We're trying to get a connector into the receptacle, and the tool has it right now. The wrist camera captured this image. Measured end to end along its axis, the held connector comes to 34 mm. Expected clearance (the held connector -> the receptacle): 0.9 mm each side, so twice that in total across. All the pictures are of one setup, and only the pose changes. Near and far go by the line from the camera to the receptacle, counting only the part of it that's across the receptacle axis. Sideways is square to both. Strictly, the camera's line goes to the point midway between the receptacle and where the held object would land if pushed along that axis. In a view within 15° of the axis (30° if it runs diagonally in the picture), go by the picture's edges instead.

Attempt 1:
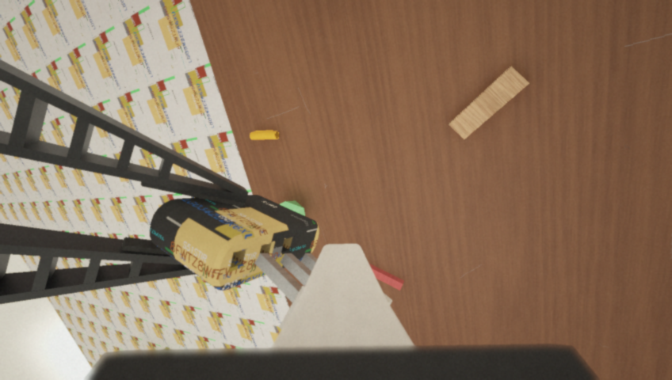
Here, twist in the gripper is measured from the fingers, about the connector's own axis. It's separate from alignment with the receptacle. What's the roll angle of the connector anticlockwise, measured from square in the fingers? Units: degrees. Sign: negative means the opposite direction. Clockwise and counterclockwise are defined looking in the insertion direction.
-33

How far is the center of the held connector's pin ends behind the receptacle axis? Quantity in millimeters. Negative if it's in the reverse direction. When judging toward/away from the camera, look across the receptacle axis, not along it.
2.6

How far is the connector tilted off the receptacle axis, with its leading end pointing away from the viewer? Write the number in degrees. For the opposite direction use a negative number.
0

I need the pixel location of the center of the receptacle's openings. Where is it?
(266, 251)

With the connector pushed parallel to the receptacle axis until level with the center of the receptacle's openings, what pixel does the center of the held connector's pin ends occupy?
(272, 250)

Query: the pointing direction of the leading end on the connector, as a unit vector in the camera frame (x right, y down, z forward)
[-0.71, -0.48, 0.51]

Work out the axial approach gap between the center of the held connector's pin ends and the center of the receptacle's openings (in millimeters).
6.5

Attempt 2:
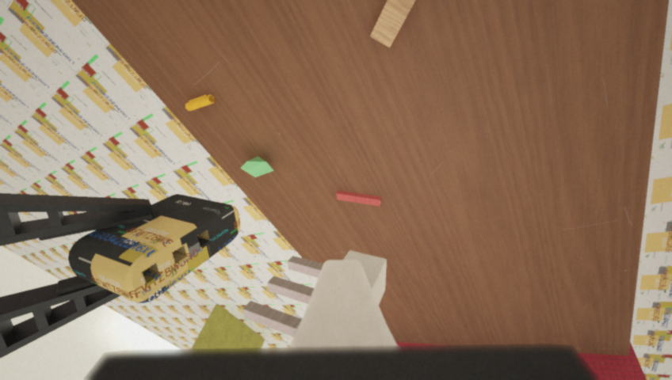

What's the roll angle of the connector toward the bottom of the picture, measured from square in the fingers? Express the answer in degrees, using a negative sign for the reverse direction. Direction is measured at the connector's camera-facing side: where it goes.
0

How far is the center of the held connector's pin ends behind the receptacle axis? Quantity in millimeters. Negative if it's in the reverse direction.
0.0

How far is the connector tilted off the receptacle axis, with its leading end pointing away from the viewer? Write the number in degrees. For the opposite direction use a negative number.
0

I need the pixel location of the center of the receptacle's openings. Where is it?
(181, 254)

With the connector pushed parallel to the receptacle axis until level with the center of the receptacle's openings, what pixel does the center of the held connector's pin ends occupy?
(181, 254)

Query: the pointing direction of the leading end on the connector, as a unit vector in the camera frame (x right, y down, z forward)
[-0.91, -0.14, 0.39]

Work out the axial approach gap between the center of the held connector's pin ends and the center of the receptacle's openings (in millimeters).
42.2

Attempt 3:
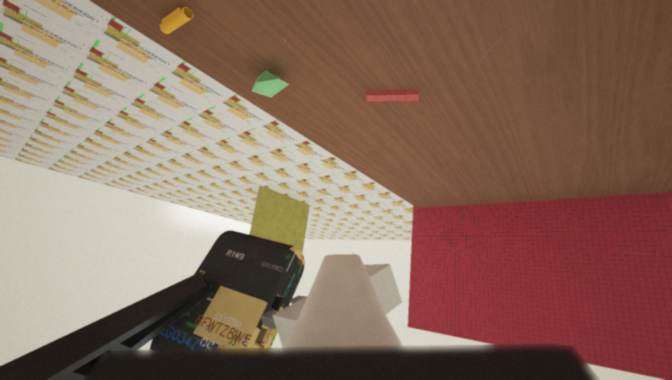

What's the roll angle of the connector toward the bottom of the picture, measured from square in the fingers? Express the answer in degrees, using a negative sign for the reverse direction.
-6

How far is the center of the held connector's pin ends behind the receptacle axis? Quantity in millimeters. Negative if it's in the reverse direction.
2.2

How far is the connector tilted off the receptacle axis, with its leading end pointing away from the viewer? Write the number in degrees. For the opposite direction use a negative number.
35

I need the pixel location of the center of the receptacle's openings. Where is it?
(262, 336)

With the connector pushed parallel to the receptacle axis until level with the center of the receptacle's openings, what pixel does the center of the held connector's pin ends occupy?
(280, 297)

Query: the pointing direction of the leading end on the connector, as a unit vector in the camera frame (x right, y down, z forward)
[-0.61, 0.22, 0.76]

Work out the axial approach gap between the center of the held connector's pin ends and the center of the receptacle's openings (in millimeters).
6.5

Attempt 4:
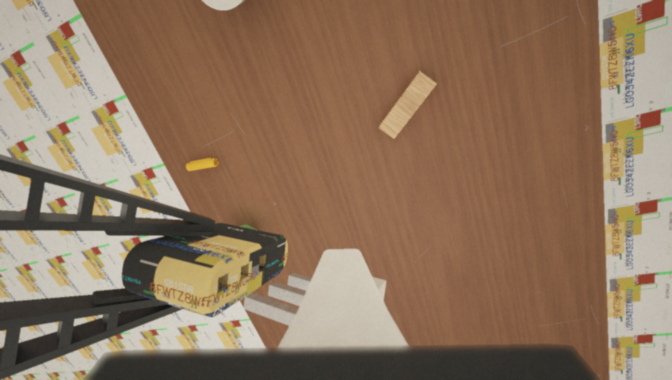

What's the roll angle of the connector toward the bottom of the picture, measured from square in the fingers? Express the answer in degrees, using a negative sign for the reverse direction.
-23

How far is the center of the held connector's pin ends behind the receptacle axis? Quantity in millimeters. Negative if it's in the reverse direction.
-5.2

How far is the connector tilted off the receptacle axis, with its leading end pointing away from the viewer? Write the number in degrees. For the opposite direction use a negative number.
5

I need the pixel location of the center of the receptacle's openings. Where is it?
(246, 272)

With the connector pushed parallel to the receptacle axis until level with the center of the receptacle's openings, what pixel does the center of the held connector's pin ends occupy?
(235, 279)

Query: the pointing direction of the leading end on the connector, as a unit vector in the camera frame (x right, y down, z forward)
[-0.91, -0.14, 0.39]

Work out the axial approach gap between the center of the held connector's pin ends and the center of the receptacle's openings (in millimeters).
14.4

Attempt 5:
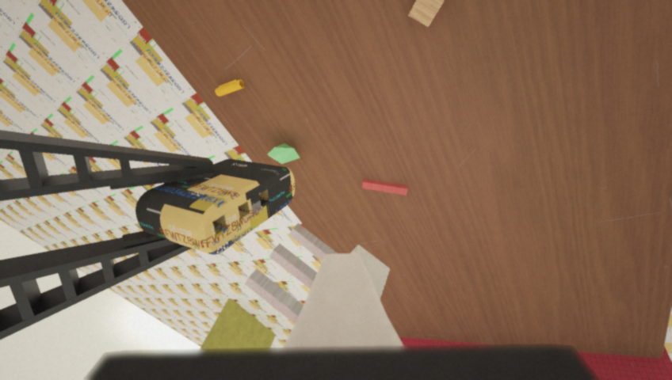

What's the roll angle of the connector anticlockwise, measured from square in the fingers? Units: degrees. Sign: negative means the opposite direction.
2

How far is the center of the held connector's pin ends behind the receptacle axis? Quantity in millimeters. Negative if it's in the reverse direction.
-12.6

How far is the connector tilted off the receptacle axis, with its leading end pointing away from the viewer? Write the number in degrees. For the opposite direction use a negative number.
-27

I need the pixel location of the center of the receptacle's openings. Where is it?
(245, 210)

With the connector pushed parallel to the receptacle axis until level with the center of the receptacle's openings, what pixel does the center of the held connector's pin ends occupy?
(212, 231)

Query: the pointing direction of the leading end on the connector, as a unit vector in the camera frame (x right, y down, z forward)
[-0.79, -0.61, 0.04]

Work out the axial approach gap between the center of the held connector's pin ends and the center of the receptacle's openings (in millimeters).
25.9

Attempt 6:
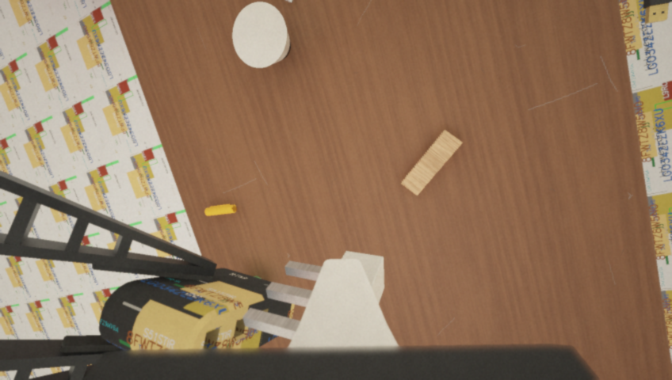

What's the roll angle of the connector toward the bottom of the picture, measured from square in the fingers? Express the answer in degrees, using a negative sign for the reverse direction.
0

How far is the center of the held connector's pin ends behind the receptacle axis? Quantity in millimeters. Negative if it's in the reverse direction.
1.7

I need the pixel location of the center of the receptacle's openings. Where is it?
(241, 328)

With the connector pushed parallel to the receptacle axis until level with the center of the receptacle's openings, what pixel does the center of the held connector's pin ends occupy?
(261, 287)

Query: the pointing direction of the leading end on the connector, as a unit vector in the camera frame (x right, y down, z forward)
[-0.93, -0.07, 0.37]

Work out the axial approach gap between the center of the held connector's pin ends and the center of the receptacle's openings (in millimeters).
3.4

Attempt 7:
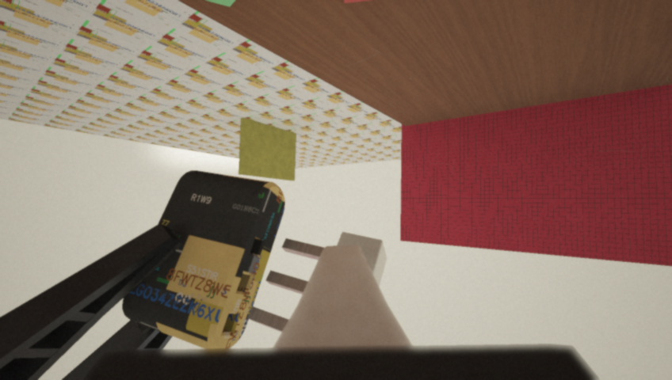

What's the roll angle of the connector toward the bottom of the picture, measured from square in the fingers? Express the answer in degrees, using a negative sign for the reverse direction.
30

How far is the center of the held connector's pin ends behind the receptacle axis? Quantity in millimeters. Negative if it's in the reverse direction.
4.8

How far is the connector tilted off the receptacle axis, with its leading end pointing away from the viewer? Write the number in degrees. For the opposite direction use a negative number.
4

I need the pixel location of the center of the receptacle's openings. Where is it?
(245, 283)

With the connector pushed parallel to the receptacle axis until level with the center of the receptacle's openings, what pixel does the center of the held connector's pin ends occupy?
(256, 273)

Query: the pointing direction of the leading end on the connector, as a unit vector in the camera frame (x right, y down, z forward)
[-0.91, -0.14, 0.39]

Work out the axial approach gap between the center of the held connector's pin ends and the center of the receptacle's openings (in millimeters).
5.2

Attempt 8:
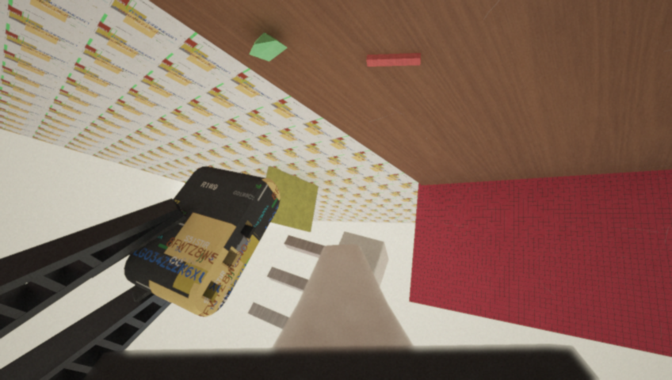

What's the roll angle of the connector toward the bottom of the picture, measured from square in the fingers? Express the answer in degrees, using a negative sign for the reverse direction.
32

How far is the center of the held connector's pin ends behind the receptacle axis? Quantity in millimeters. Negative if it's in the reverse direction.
-0.7

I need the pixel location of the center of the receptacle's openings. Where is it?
(231, 258)

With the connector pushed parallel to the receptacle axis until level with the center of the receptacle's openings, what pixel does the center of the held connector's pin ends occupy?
(230, 258)

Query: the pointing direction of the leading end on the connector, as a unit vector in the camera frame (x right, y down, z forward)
[-0.89, -0.18, 0.41]

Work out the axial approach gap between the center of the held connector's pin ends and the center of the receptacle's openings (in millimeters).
18.2
